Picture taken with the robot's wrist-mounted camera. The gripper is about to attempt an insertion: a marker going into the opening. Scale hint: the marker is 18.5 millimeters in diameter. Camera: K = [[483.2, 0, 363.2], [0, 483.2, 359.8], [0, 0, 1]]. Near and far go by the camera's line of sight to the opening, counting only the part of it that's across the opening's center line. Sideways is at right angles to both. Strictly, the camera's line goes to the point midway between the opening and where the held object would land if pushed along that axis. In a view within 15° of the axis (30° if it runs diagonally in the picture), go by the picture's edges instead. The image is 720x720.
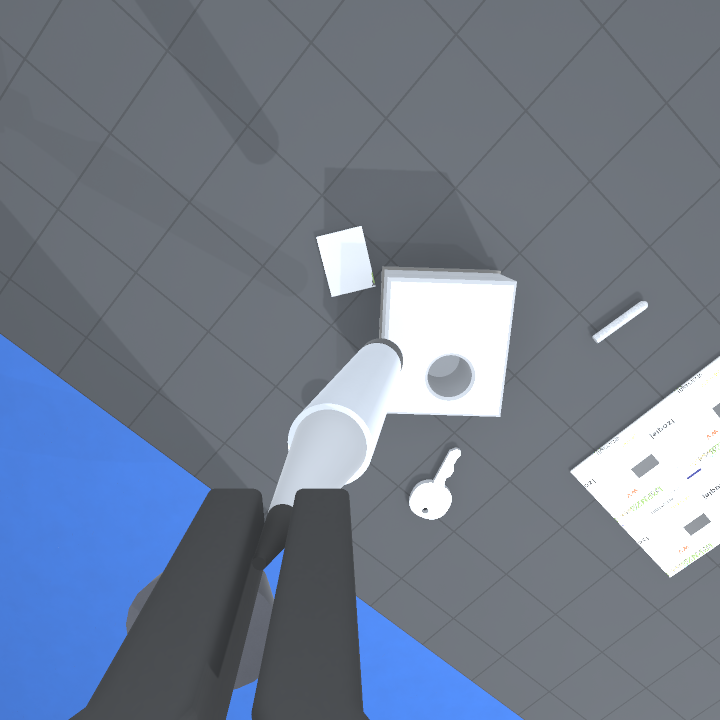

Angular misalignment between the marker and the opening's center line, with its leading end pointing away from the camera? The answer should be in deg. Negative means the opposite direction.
9
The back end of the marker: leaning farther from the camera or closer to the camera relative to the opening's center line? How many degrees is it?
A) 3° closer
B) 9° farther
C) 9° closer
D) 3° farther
C
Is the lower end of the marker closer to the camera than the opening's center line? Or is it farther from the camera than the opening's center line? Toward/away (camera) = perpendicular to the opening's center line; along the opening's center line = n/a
Closer
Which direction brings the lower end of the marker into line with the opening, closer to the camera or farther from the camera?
Farther
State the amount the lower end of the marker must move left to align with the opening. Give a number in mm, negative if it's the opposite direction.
-26.3
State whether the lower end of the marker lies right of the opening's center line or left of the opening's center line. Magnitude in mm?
26.3 mm left
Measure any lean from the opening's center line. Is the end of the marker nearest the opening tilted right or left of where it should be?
right
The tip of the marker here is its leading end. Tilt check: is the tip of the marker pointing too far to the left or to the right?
right
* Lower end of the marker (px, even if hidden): [381, 359]
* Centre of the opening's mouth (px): [450, 377]
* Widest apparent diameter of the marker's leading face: 40 px
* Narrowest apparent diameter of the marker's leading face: 38 px
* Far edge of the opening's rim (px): [456, 396]
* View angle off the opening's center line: 21°
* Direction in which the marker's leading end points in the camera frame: [0.14, -0.18, 0.97]
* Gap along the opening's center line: 27.9 mm
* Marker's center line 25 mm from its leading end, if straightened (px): [383, 379]
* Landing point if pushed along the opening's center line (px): [379, 342]
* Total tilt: 10°
